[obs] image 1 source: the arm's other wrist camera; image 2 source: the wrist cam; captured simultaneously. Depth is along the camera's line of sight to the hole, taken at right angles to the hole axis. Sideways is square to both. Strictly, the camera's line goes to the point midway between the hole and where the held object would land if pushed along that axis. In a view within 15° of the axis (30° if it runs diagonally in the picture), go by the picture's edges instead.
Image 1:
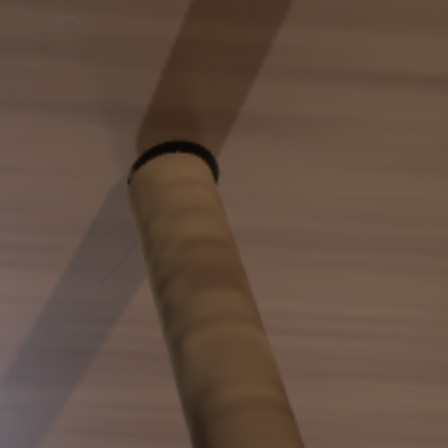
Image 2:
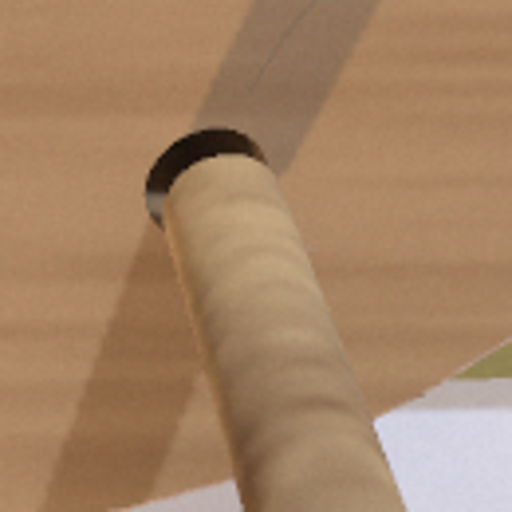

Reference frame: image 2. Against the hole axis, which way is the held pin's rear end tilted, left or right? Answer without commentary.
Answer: left
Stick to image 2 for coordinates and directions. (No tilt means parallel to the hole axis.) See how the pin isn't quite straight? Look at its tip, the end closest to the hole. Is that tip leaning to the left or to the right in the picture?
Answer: Right
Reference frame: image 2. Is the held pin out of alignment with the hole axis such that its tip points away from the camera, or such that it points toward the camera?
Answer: away
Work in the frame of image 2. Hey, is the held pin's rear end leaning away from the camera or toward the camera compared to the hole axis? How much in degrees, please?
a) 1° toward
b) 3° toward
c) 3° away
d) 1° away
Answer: b
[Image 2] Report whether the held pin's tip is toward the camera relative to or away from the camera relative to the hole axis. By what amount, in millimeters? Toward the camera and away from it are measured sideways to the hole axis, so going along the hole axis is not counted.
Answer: 0.6 mm away
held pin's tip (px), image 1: [169, 188]
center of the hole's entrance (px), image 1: [173, 178]
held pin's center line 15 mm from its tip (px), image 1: [213, 333]
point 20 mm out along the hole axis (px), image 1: [201, 373]
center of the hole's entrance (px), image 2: [206, 185]
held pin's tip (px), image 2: [222, 208]
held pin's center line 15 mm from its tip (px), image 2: [276, 370]
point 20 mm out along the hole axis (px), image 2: [322, 405]
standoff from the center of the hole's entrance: 1.8 mm
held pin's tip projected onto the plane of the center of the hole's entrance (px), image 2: [213, 191]
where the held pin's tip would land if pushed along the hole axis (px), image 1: [167, 173]
